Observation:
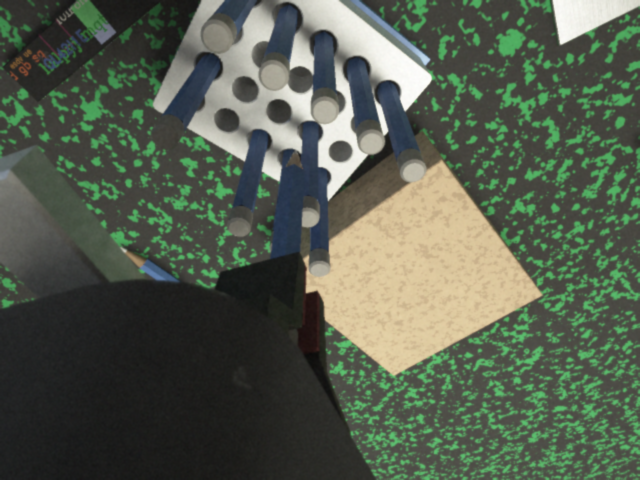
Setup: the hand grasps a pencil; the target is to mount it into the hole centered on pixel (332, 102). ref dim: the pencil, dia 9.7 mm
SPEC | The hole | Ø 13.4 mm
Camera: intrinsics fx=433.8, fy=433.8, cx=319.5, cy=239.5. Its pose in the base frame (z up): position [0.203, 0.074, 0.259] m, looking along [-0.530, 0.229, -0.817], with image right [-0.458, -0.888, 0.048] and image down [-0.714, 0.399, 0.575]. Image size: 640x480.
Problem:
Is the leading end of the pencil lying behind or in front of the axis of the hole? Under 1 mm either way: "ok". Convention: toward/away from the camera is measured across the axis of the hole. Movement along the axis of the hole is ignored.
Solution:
in front
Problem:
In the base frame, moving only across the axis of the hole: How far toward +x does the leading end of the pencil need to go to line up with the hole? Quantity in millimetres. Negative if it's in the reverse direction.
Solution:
-9.2
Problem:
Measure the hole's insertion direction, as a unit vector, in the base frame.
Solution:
[0.04, -0.07, -1.00]
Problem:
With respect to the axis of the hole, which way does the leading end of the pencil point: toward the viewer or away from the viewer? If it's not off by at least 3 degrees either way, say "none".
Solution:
none
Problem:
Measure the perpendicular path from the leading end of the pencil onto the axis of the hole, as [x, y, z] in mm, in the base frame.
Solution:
[-9.2, -13.8, 0.7]
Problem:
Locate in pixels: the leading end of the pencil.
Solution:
[295, 150]
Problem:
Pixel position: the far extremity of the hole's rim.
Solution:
[332, 115]
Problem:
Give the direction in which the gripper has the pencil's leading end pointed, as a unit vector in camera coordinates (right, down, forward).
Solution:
[0.00, -0.63, 0.78]
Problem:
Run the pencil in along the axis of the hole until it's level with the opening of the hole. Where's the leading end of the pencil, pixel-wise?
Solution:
[300, 99]
